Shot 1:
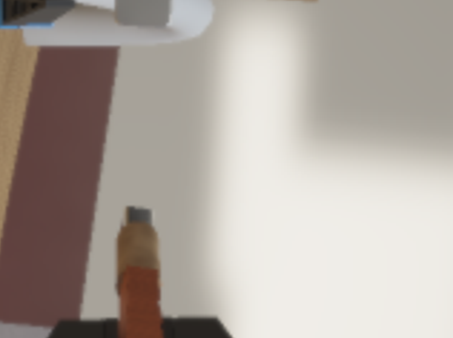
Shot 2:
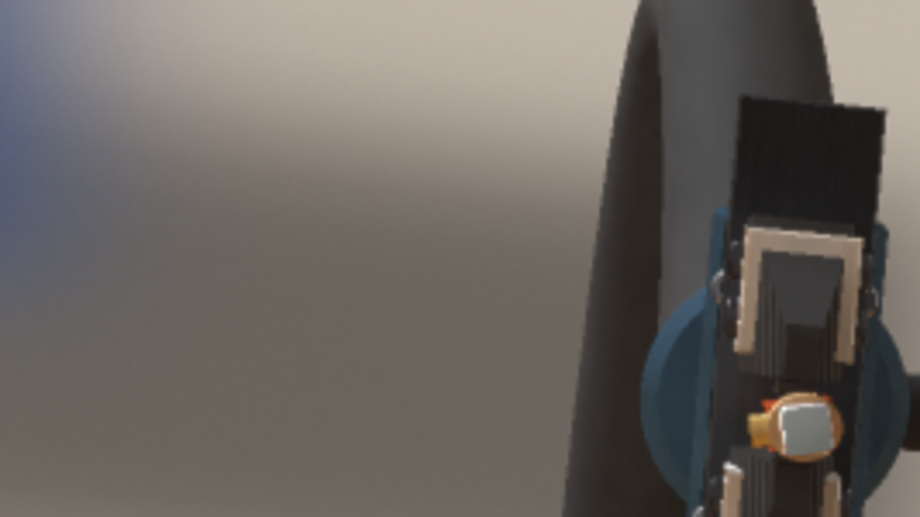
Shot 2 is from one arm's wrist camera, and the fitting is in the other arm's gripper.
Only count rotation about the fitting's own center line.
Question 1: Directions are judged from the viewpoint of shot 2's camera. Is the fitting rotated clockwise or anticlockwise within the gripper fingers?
anticlockwise
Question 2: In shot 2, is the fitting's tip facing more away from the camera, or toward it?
toward
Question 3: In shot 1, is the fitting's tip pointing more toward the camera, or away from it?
away
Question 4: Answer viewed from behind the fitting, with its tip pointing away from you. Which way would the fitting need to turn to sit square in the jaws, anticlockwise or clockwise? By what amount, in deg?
anticlockwise, 12 degrees
